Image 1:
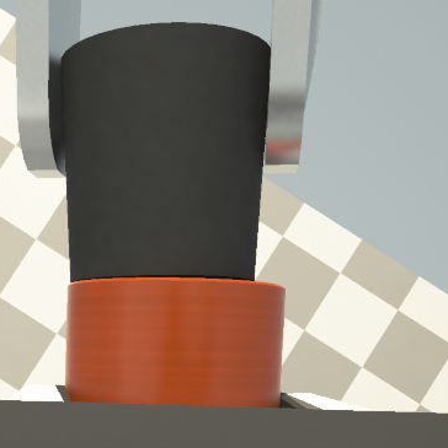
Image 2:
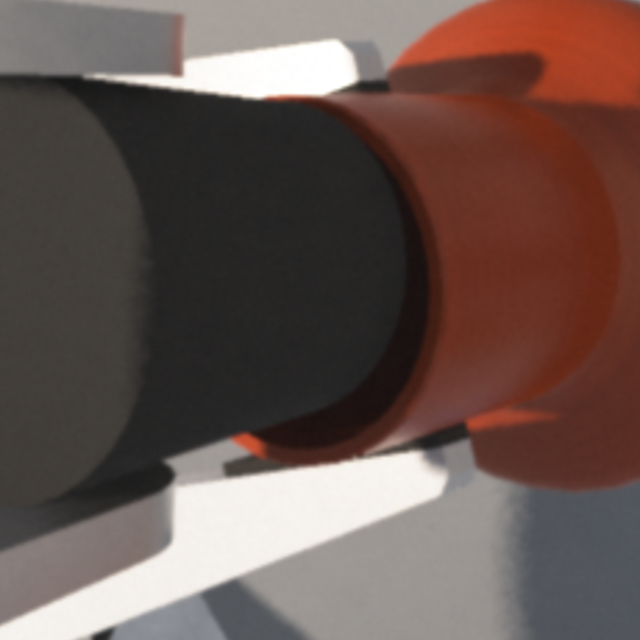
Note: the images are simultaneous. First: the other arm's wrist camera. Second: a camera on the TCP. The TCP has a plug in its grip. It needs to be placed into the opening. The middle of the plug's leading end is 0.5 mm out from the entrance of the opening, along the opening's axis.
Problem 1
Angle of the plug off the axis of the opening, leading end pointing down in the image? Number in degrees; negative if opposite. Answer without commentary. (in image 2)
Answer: 1

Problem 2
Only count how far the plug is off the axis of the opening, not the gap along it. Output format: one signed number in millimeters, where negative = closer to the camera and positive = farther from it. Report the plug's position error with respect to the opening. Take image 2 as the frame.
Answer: 0.7

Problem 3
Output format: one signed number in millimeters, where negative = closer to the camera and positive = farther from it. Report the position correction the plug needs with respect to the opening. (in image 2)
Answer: -0.7
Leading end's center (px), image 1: (161, 282)
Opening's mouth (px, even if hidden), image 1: (174, 286)
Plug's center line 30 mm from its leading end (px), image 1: (164, 90)
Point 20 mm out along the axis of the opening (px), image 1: (179, 159)
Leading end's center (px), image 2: (274, 256)
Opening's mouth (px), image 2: (286, 280)
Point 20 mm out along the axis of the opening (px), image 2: (138, 303)
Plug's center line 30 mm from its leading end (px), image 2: (33, 280)
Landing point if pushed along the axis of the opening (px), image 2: (277, 256)
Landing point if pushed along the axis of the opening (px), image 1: (161, 285)
